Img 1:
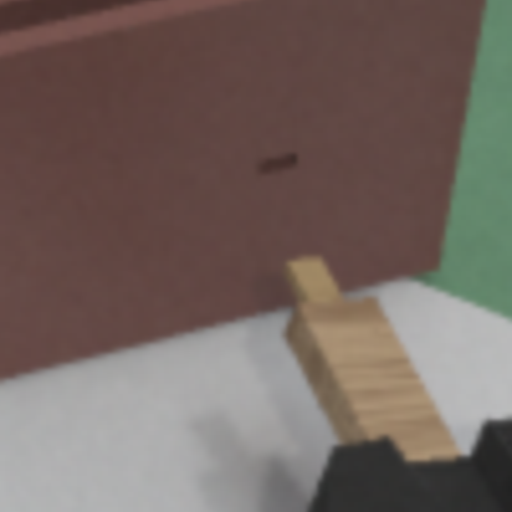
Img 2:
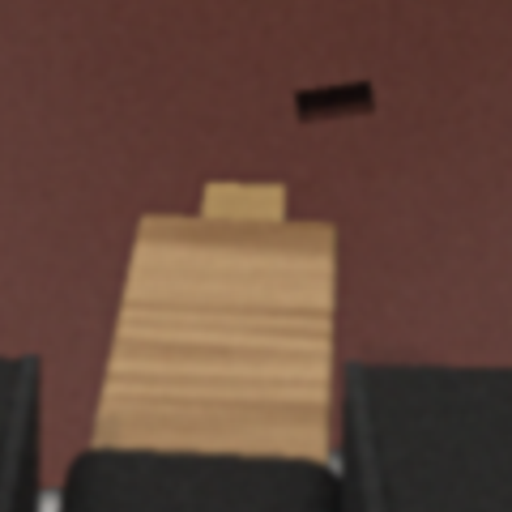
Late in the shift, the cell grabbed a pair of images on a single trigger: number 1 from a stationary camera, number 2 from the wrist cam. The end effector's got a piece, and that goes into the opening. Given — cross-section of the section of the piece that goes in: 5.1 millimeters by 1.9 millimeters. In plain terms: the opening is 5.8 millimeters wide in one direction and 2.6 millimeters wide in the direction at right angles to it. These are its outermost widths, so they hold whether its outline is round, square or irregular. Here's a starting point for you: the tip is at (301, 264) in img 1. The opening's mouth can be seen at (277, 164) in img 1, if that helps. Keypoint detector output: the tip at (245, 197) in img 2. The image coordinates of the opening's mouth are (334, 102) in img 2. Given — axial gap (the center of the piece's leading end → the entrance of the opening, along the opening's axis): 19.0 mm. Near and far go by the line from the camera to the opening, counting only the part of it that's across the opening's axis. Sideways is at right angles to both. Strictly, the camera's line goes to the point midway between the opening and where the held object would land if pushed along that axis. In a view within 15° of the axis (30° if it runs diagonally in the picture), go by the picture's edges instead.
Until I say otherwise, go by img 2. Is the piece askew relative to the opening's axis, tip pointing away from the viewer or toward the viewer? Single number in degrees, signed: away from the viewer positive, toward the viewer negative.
-7

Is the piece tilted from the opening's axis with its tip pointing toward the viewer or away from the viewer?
Toward

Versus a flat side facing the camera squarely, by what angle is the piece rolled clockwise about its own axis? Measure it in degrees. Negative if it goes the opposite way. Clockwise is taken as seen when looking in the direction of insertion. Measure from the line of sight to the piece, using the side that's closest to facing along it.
-5

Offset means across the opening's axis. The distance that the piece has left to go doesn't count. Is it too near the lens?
No

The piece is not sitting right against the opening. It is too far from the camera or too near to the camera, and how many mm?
Too far from the camera, by 0.8 mm.

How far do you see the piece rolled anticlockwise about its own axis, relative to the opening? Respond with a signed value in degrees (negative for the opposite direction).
-12

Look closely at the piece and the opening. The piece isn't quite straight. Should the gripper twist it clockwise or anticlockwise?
anticlockwise
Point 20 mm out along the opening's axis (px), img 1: (344, 261)
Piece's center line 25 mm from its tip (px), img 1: (379, 410)
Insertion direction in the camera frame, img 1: [-0.37, -0.59, 0.72]
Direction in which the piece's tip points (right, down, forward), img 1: [-0.33, -0.68, 0.66]
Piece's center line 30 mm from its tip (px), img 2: (213, 455)
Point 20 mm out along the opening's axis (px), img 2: (334, 195)
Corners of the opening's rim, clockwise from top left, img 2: (293, 91), (370, 79), (376, 113), (298, 124)
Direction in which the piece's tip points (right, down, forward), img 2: [0.06, -0.48, 0.88]
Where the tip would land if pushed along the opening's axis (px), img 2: (256, 108)
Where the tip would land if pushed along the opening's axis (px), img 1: (239, 171)
